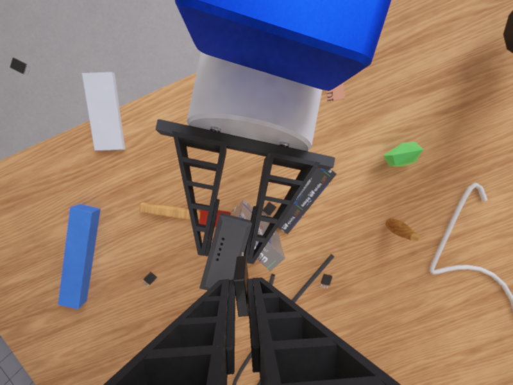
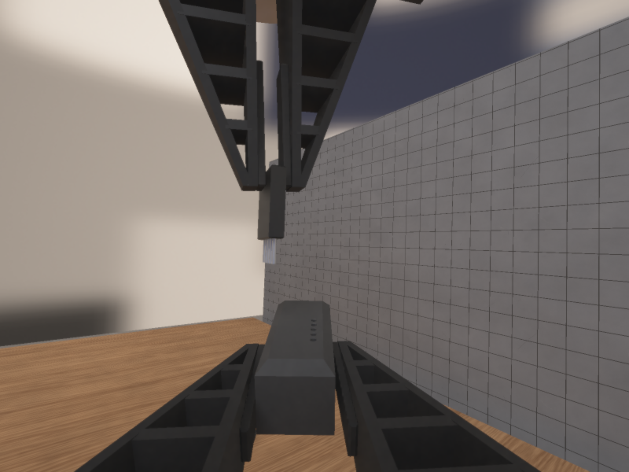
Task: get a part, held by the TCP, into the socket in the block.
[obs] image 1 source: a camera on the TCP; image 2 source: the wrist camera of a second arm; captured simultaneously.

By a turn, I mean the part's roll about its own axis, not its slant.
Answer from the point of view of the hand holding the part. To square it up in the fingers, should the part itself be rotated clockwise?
yes
